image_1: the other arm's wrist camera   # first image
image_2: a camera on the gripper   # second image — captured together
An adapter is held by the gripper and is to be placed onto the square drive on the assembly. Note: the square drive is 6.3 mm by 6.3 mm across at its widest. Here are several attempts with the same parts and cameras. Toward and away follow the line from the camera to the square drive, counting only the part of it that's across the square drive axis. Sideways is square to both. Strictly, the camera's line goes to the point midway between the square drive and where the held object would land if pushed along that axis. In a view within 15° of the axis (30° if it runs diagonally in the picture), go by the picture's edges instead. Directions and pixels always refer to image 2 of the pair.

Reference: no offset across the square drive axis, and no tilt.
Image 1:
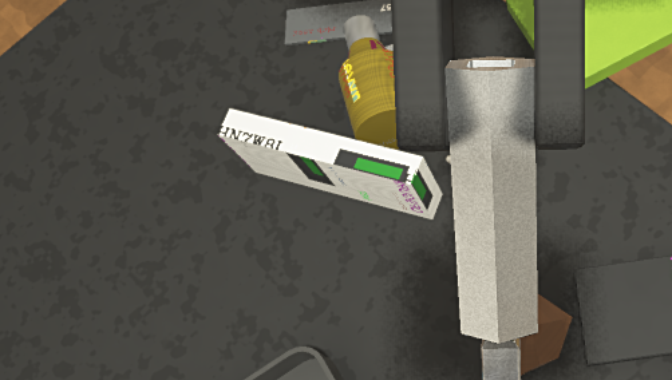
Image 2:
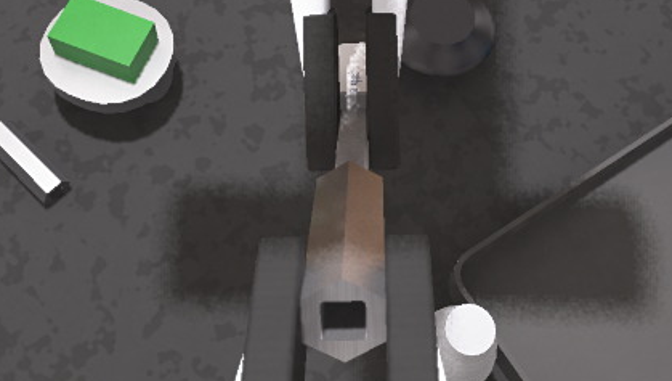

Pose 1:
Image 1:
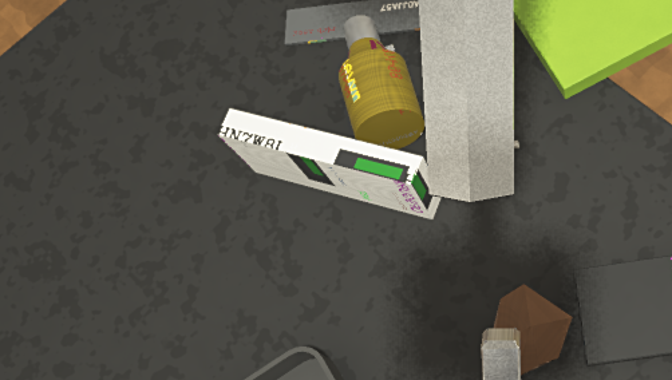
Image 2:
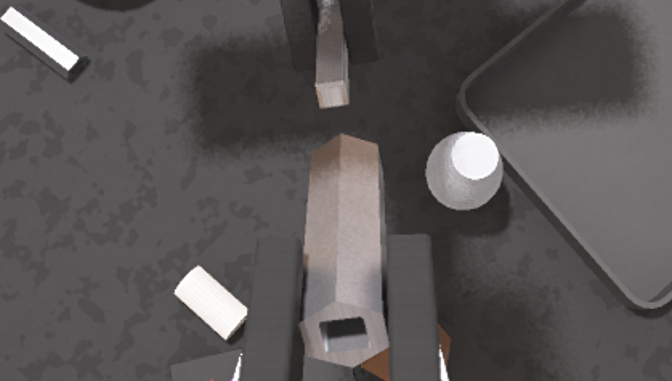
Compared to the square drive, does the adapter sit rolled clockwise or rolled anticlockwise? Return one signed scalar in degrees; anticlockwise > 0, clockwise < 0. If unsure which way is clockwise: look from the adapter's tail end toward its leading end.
+1
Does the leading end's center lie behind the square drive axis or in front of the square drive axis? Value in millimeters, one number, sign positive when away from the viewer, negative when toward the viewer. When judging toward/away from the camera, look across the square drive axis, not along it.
-2.2
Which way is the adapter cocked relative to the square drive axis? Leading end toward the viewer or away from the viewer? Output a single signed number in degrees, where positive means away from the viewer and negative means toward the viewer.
0
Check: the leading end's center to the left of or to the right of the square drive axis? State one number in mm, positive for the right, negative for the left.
+3.0
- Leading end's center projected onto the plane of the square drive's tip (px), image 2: (346, 88)

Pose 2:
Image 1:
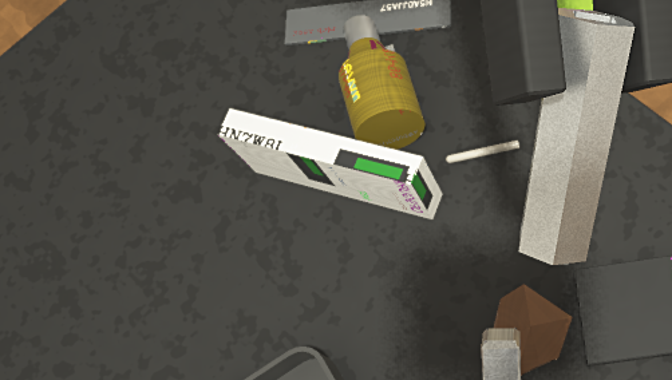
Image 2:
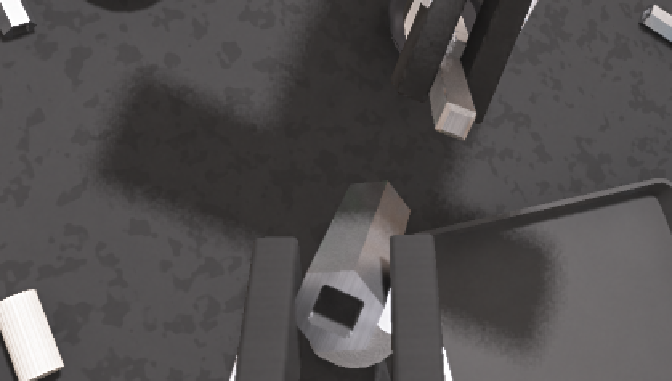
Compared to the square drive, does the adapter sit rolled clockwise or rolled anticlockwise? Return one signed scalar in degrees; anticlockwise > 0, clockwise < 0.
0
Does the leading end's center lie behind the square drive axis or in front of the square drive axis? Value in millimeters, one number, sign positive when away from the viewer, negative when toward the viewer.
+13.7
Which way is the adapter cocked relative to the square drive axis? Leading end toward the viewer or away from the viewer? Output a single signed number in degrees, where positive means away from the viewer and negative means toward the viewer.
+8
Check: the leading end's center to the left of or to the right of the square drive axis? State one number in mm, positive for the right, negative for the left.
-17.6
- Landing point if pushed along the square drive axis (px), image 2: (373, 196)

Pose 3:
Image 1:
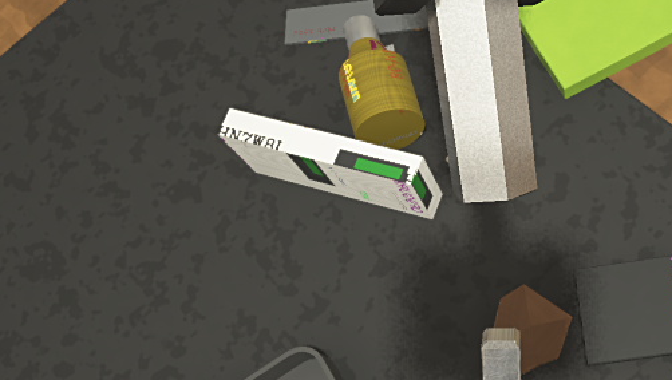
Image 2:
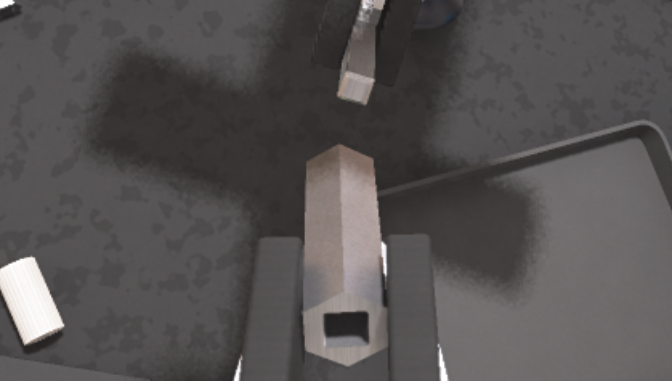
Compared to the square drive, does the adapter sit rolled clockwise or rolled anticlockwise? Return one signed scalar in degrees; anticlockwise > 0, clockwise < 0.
+19
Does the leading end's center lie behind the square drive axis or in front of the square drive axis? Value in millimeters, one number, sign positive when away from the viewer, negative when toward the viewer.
+8.5
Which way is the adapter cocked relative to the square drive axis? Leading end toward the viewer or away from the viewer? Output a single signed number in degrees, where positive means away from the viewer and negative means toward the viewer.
-4
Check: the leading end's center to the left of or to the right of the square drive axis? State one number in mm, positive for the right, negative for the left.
-1.3
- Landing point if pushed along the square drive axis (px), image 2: (345, 126)

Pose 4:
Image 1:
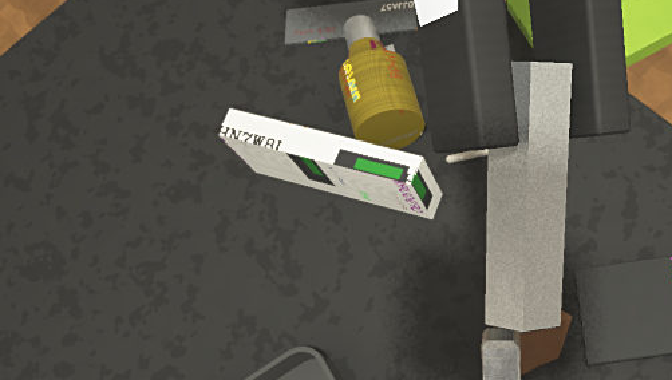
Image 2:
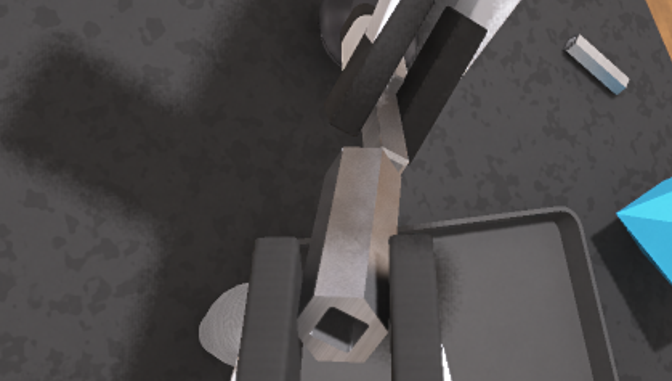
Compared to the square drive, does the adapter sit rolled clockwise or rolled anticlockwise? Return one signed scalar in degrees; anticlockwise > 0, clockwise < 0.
+1
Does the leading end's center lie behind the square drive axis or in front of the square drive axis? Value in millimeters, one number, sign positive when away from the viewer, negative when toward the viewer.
+0.1
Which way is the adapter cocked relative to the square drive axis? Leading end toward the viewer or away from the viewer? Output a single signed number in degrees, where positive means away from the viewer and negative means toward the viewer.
-6
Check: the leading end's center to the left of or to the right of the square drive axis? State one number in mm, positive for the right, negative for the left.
-4.7
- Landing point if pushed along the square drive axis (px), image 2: (363, 172)

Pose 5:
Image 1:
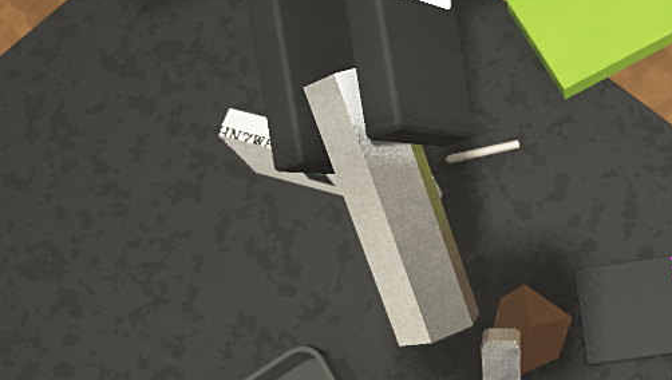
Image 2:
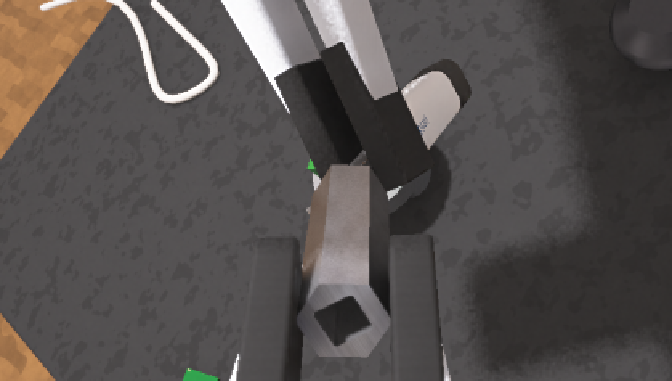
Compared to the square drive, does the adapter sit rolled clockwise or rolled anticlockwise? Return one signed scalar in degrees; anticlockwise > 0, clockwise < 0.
-2
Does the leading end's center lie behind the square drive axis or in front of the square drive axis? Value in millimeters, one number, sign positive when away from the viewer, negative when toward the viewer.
-10.1
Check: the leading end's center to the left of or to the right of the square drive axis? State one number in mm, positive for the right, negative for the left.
+0.6
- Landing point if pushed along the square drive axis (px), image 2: (355, 189)
